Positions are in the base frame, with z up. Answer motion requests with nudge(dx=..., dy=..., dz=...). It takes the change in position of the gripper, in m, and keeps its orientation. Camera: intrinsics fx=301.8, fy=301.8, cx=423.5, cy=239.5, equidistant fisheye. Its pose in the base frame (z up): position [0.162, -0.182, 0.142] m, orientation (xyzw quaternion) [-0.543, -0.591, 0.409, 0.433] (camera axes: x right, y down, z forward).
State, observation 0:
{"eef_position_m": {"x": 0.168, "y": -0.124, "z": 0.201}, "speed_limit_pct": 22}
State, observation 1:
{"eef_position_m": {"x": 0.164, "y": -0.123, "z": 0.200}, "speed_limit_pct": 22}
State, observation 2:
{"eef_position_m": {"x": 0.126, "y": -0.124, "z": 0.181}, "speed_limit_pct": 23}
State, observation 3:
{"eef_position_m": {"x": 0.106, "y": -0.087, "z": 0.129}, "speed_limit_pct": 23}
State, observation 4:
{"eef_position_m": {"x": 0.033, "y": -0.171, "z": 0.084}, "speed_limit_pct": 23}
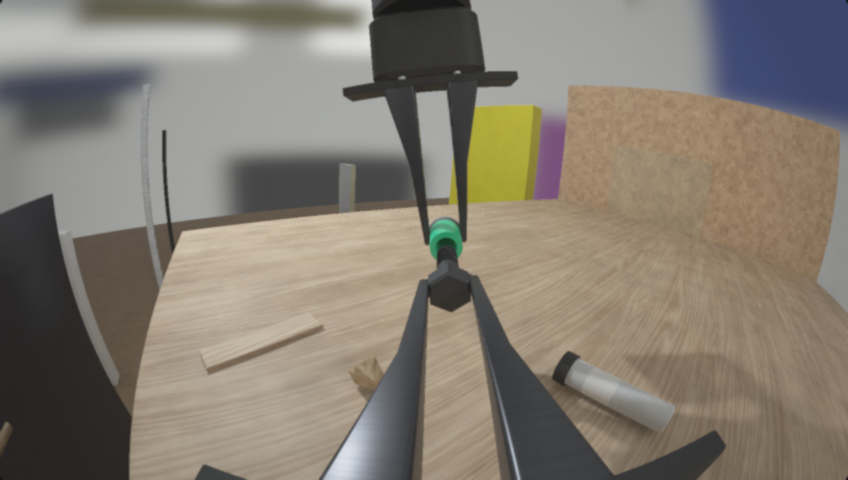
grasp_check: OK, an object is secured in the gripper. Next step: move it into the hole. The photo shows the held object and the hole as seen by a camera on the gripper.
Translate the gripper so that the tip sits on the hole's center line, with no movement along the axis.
nudge(dx=0.000, dy=0.000, dz=0.000)
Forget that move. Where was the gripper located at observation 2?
{"x": 0.126, "y": -0.124, "z": 0.181}
